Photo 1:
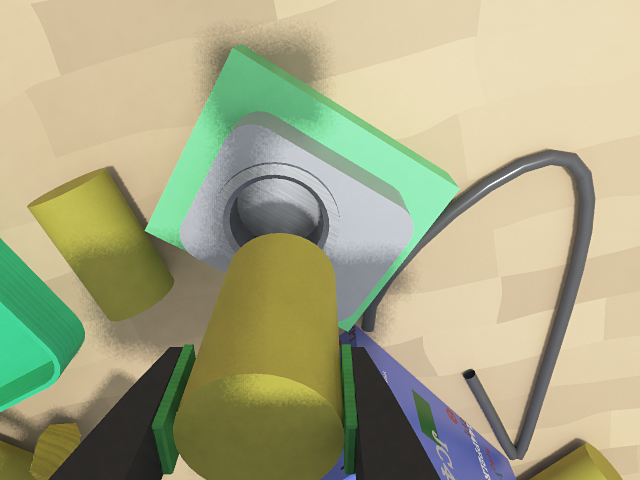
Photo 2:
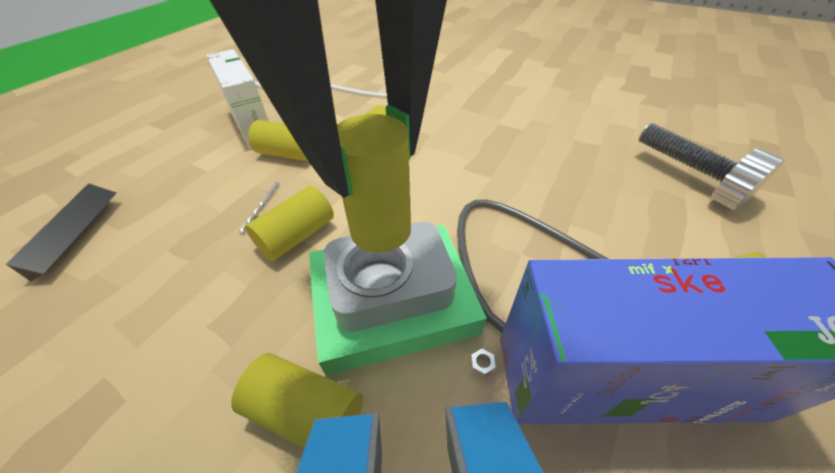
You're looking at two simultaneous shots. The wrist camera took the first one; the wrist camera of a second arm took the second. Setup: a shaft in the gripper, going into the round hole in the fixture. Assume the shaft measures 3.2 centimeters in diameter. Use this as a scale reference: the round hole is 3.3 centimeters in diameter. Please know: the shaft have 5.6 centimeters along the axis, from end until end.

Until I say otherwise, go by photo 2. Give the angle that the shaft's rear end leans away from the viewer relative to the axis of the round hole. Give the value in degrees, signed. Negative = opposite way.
+0.1
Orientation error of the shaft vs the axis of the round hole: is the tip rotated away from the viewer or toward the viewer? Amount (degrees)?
toward, 0.1°
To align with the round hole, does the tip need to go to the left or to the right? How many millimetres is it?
left, 6 mm
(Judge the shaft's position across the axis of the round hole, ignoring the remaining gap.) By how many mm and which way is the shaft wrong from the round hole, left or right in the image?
6 mm right
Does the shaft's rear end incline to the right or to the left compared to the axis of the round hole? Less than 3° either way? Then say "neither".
neither
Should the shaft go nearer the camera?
No
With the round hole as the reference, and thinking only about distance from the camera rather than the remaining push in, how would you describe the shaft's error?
Closer to the camera than the target
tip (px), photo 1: [281, 281]
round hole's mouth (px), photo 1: [276, 225]
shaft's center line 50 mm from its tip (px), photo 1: [262, 414]
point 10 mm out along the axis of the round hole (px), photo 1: [273, 238]
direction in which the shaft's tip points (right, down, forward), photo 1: [0.00, -0.44, 0.90]
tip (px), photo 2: [380, 229]
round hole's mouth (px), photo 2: [374, 263]
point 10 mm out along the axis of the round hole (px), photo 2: [373, 252]
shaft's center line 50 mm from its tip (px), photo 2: [370, 146]
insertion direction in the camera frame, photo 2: [0.01, 0.67, 0.74]
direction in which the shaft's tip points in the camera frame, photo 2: [0.01, 0.67, 0.74]
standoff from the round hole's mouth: 30 mm
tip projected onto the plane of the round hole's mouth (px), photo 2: [385, 263]
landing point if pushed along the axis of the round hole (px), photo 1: [287, 237]
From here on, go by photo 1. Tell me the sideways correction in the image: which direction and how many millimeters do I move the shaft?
Left, 5 mm
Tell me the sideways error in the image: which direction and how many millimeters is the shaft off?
Right, 5 mm
